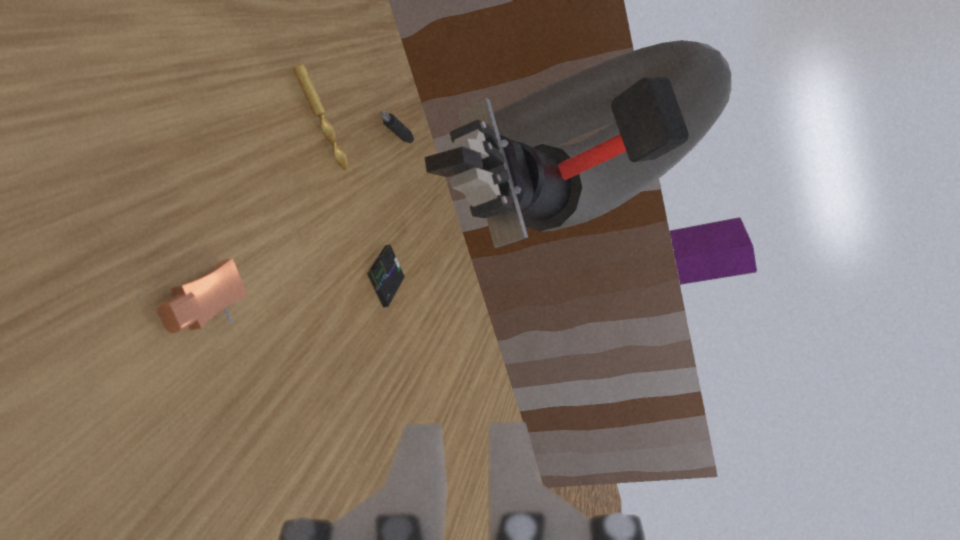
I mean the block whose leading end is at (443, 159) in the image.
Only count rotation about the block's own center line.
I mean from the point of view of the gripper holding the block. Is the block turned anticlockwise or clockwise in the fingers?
Anticlockwise
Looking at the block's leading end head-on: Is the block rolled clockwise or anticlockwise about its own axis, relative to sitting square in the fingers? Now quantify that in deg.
7° clockwise
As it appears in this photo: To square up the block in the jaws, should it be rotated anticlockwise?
Yes
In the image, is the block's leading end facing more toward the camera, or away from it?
Toward
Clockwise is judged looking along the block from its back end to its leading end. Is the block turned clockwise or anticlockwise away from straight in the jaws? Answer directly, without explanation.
Anticlockwise
